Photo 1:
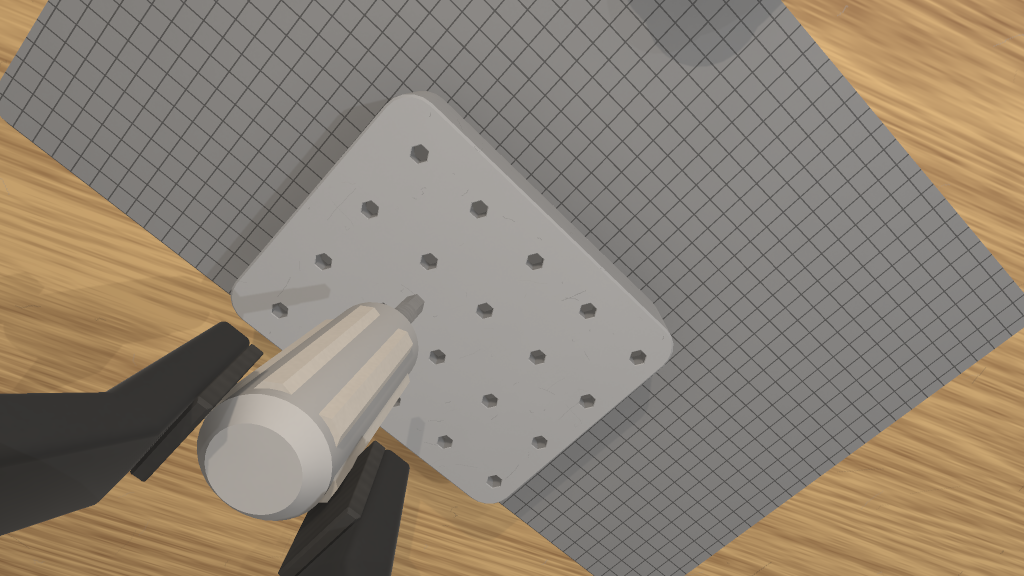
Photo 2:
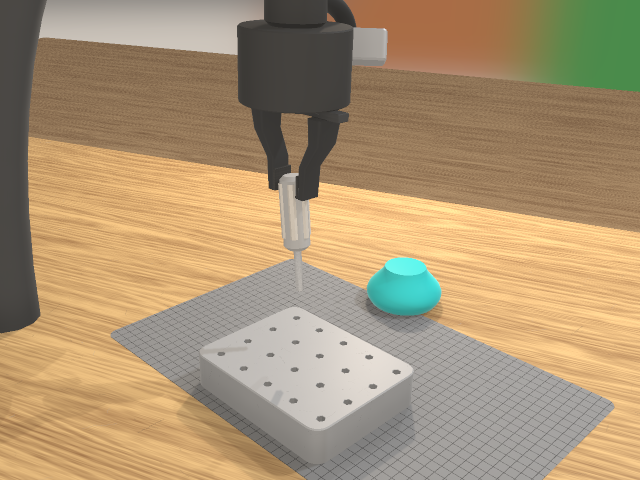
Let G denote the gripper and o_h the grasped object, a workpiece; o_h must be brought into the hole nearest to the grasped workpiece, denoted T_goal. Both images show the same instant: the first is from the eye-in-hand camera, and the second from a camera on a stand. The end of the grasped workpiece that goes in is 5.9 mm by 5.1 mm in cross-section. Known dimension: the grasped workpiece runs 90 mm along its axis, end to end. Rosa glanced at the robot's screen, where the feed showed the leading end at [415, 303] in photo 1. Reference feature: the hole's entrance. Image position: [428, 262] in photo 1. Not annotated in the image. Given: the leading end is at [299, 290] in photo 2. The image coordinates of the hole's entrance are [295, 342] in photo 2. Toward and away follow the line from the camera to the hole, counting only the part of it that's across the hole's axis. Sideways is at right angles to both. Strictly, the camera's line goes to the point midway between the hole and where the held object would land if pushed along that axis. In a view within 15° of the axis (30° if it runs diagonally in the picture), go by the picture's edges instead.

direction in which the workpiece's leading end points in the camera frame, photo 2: [0.05, 0.95, 0.30]

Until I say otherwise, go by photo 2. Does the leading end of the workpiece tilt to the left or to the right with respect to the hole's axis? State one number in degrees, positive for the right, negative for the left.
+3

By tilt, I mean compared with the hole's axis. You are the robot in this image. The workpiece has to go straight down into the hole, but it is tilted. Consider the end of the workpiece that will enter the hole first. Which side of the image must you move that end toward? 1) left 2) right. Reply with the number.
1
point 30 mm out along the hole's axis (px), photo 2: [295, 308]
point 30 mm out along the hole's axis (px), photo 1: [413, 291]
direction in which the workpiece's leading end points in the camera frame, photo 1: [0.08, -0.23, 0.97]
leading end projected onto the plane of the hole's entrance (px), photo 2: [299, 340]
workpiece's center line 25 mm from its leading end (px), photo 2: [298, 259]
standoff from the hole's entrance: 45.0 mm
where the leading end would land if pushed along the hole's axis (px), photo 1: [437, 256]
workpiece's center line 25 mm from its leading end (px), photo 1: [389, 329]

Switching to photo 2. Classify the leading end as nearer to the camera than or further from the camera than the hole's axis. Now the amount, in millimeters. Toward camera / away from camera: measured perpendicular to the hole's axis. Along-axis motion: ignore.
1.9 mm further

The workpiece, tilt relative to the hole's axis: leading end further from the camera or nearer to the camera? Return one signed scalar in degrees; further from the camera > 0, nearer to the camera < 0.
-7

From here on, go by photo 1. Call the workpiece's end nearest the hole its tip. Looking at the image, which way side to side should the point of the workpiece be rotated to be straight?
Left

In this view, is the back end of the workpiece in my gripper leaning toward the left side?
Yes
